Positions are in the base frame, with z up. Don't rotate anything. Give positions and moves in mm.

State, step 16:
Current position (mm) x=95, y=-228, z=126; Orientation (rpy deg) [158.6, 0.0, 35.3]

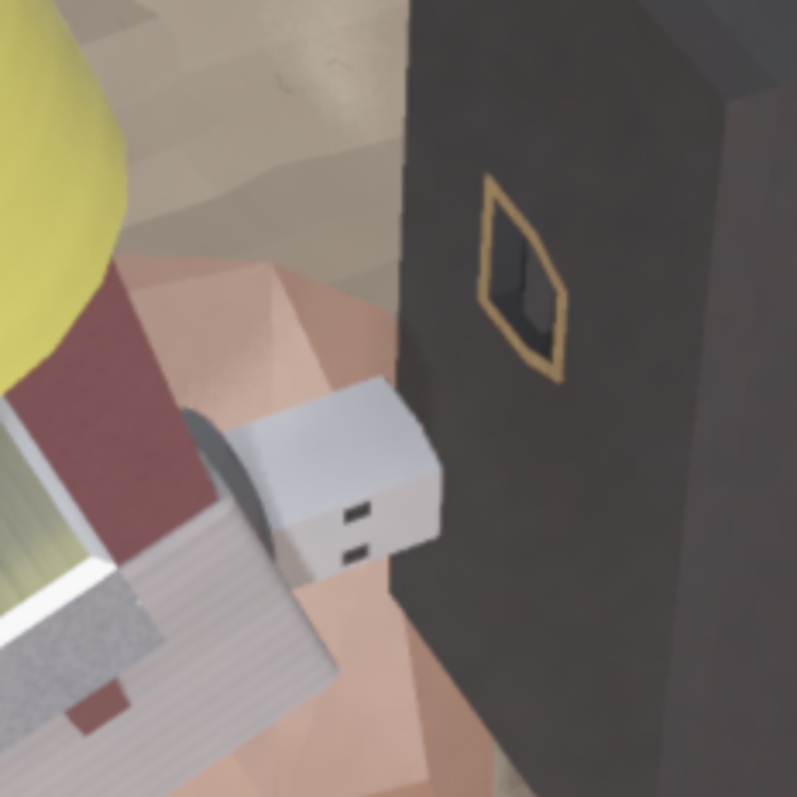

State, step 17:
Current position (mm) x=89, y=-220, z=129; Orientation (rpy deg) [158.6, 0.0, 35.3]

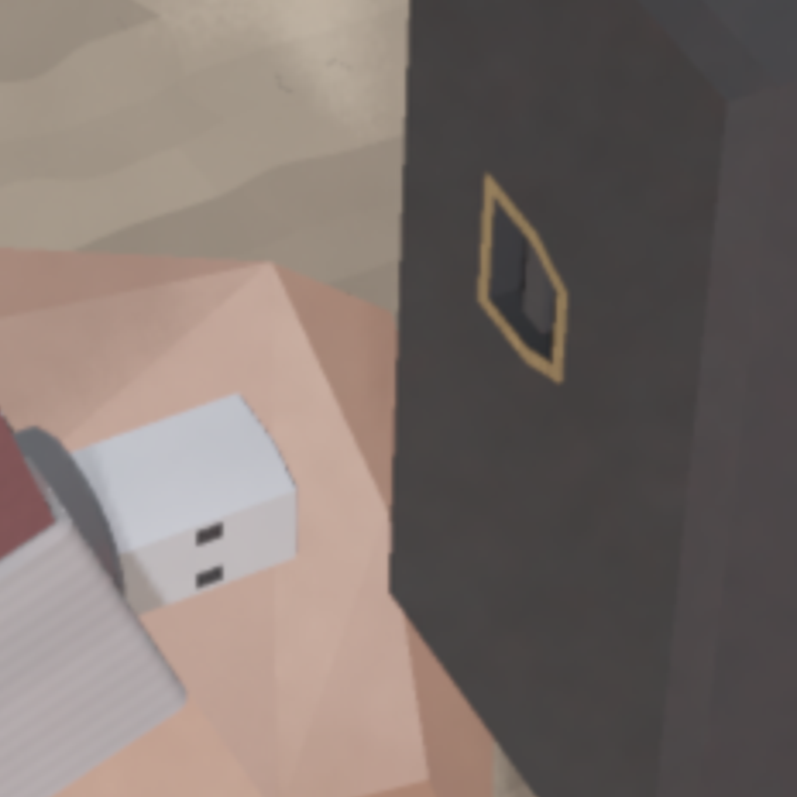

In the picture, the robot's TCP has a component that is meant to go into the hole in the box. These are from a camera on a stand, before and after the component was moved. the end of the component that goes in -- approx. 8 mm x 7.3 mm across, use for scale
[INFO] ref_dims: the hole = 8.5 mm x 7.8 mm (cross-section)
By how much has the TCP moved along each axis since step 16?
x=-6, y=8, z=3
